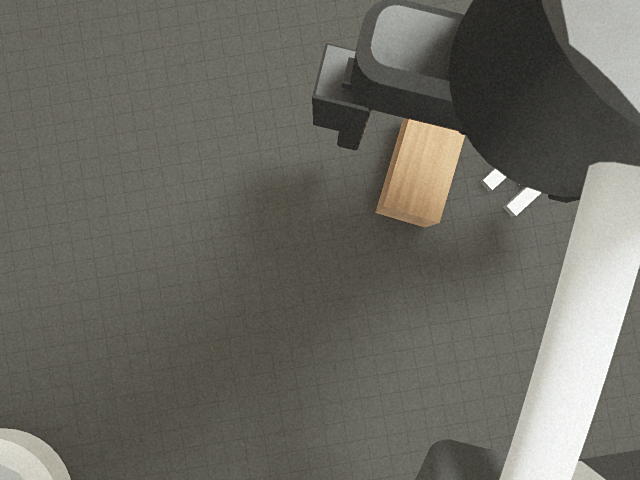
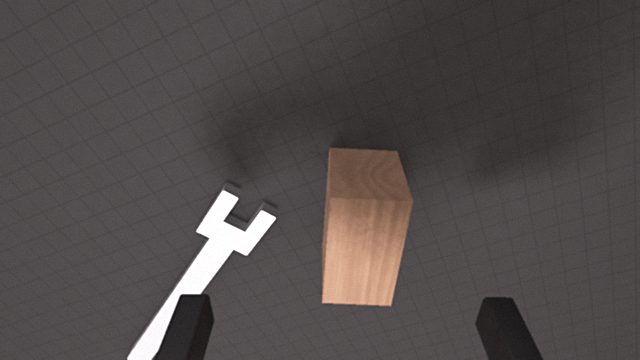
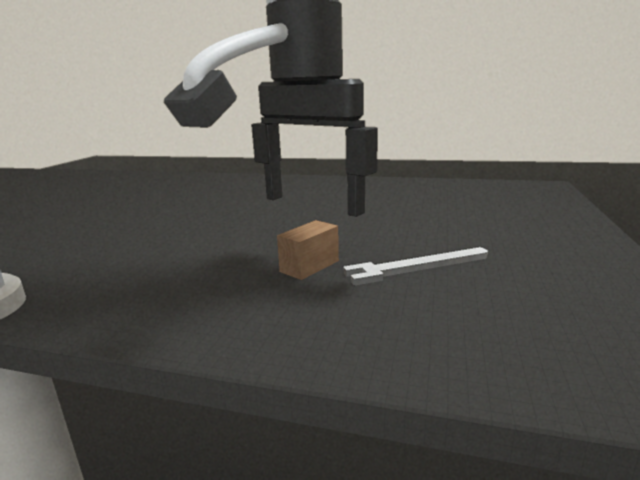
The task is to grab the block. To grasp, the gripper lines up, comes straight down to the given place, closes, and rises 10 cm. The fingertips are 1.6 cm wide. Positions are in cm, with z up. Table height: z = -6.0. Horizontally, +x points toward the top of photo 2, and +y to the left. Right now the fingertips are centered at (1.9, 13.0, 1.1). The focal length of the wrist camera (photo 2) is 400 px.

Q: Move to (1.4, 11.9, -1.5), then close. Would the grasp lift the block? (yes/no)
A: no

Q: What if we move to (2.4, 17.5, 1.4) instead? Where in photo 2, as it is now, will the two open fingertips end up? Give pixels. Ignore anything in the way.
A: (83, 302) and (357, 305)

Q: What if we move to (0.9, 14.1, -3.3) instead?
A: (214, 245) and (420, 248)

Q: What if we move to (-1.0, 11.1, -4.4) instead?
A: (281, 259) and (468, 261)

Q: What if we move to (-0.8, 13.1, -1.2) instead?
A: (231, 305) and (446, 308)

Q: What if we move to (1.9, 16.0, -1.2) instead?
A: (154, 260) and (387, 263)

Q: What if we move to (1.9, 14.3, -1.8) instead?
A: (197, 252) and (425, 255)

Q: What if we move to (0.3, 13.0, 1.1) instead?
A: (218, 334) and (469, 337)
